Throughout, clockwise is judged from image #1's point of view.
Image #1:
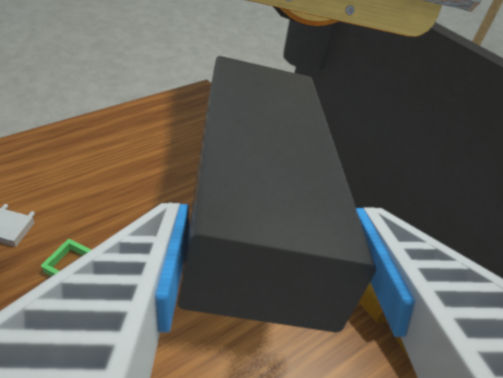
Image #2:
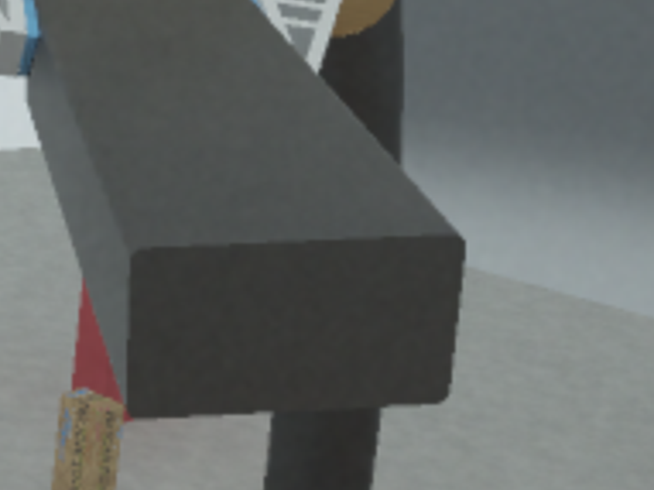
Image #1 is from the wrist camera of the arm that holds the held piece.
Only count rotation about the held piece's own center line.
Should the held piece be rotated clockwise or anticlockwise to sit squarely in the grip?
anticlockwise
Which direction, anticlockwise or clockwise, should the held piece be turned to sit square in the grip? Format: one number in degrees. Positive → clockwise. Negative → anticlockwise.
-11
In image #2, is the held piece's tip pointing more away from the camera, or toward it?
toward
